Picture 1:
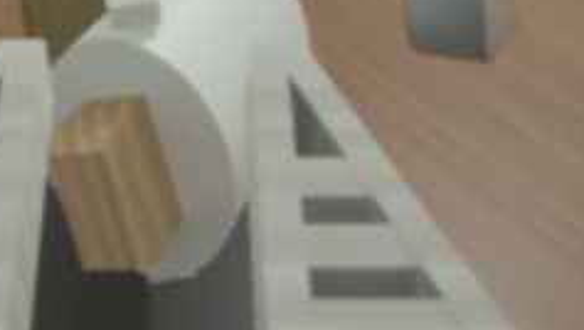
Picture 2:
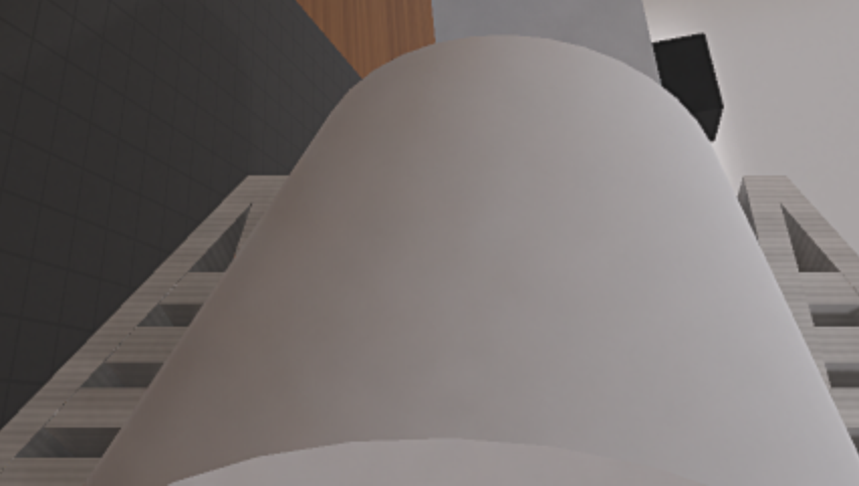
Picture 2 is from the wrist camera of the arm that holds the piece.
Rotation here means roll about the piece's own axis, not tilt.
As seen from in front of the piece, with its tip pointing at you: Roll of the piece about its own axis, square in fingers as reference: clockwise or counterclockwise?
counterclockwise

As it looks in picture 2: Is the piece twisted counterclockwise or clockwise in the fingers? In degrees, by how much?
clockwise, 9.7°

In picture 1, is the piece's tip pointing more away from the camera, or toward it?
toward
